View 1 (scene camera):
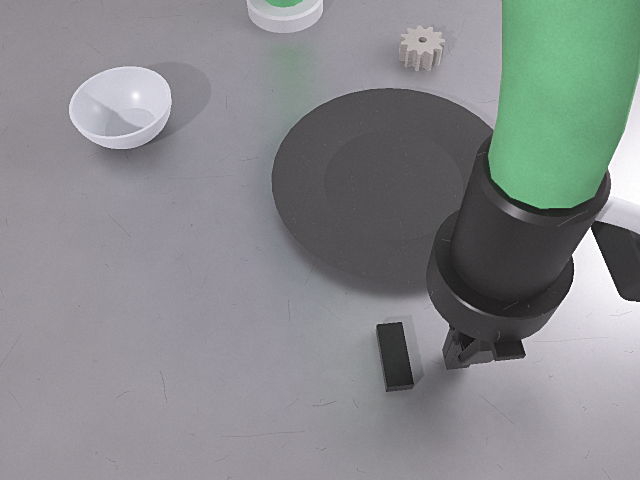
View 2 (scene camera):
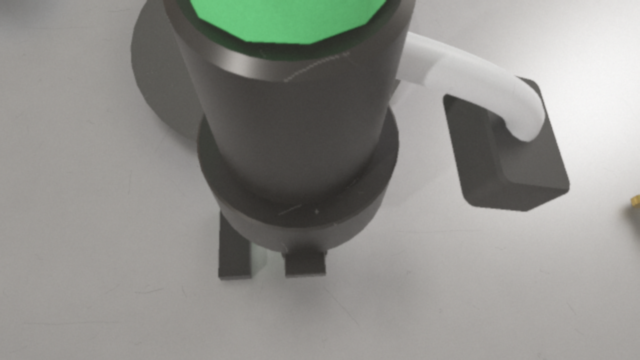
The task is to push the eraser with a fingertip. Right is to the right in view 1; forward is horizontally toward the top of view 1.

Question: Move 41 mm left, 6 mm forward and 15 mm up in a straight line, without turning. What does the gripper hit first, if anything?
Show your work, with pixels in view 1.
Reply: Path of the gripper's tip: (455, 358) to (403, 344)
Height above the table: 5 mm to 21 mm
Nothing is in the way.
Answer: Nothing
